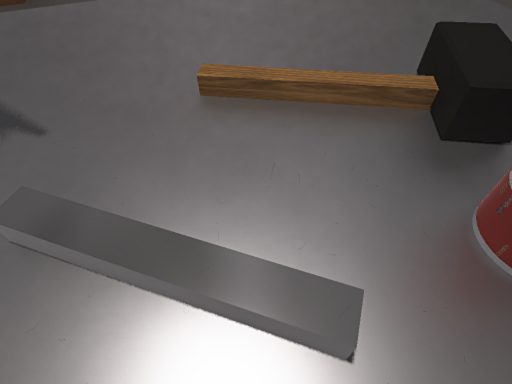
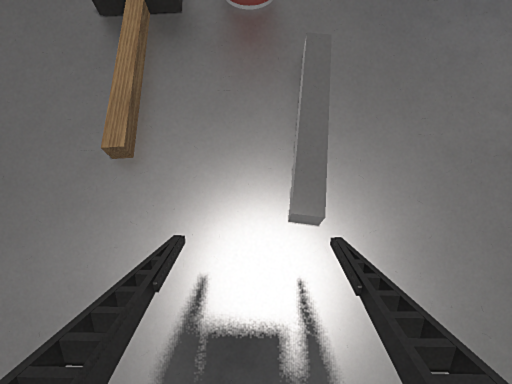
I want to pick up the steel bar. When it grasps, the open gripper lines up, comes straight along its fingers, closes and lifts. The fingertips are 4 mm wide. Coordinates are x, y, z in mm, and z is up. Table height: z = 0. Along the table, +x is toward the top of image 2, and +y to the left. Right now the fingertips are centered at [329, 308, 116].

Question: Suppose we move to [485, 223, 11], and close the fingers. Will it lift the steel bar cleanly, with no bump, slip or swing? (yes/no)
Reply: no

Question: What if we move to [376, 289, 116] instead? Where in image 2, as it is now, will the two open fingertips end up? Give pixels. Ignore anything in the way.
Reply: [228, 154] and [355, 155]

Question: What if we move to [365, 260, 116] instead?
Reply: [283, 170] and [414, 172]

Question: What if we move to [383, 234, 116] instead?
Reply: [328, 142] and [453, 143]

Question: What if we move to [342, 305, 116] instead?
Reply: [195, 212] and [334, 214]
